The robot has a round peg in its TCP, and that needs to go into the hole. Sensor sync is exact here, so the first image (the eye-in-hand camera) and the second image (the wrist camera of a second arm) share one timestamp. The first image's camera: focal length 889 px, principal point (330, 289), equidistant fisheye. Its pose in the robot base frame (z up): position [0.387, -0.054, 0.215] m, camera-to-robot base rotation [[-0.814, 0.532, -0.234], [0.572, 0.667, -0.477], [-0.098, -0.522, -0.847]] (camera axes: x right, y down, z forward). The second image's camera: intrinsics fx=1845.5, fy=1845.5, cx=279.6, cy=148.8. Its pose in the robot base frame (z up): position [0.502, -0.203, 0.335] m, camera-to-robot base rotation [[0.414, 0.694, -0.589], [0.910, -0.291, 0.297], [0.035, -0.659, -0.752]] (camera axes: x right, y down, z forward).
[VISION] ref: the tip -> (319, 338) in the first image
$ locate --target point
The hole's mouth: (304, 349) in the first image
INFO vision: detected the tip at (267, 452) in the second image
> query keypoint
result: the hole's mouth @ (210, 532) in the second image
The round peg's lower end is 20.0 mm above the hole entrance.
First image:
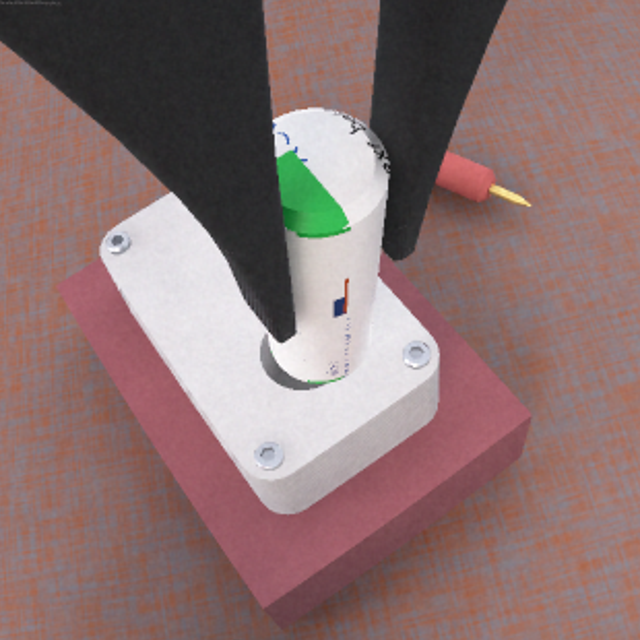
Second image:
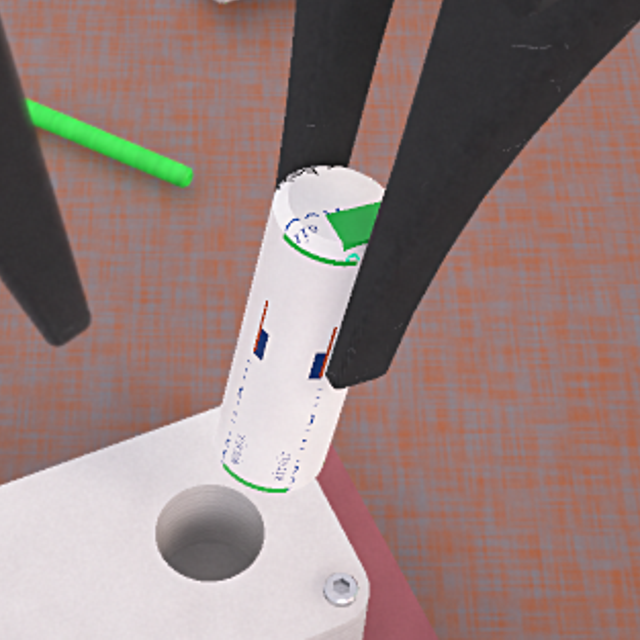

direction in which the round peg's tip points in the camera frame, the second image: [-0.17, 0.70, 0.69]
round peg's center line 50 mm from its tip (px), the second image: (325, 253)
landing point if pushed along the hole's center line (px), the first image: (330, 385)
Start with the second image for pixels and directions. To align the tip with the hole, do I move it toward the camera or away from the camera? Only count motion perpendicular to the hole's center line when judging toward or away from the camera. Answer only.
toward
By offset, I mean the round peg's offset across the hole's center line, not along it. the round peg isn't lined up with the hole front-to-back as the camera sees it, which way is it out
back, away from the camera
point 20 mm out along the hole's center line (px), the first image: (291, 301)
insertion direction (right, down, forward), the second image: [-0.03, 0.66, 0.75]
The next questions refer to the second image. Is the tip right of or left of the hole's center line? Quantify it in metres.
right, 0.0094 m
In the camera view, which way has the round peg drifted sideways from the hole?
To the right
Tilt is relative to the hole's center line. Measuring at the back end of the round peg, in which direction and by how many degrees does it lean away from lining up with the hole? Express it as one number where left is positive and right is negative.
-8°
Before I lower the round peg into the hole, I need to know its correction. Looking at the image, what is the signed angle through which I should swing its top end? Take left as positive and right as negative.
8°
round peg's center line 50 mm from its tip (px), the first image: (315, 203)
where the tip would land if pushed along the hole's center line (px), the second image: (264, 513)
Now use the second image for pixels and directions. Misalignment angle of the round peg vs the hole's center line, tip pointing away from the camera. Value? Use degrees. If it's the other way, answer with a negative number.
-4
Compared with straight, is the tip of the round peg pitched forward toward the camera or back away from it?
The tip is pitched forward toward the camera.
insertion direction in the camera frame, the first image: [0.10, 0.52, 0.85]
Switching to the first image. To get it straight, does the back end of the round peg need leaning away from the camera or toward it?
Away from the camera
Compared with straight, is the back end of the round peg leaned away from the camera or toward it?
Toward the camera
